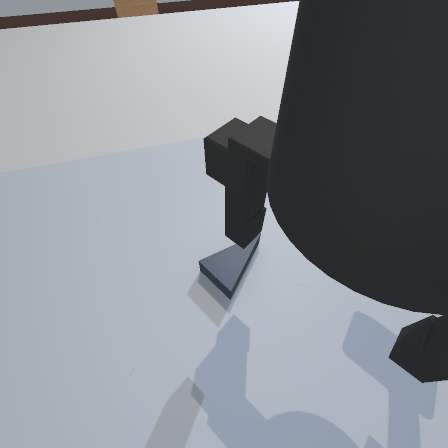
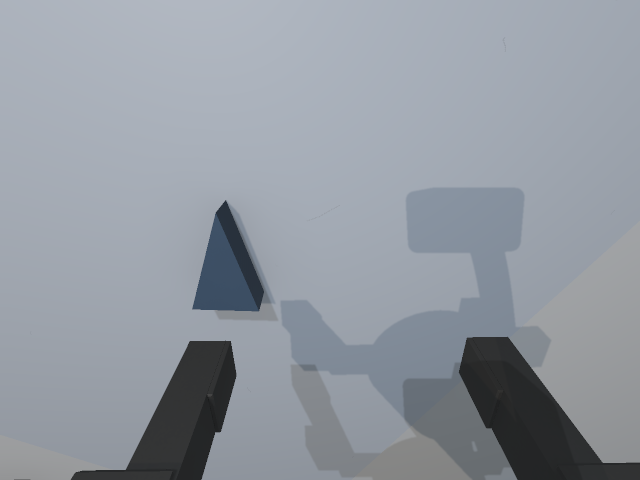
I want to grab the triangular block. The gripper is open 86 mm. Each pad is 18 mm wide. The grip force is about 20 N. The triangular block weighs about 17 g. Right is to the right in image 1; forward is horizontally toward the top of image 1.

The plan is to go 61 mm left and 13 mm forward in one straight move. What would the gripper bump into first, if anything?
Nothing
